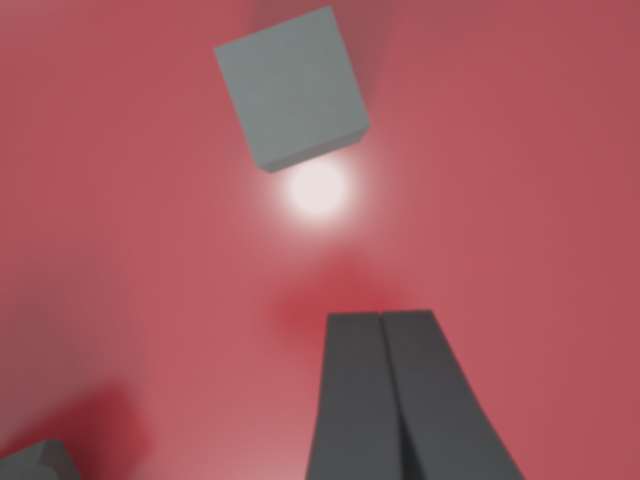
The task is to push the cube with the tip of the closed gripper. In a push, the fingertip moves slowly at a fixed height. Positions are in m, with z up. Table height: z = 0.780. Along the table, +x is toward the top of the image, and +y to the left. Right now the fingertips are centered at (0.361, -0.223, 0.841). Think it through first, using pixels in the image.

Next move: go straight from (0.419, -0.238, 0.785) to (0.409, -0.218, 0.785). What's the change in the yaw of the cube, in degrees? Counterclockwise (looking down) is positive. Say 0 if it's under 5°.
Center of mass: (296, 101)
Path: (402, 102) to (337, 133)
Looking along the push, its line passes 0.012 m left of the center of mass.
Pushing on the left turns it clockwise.
Answer: -39
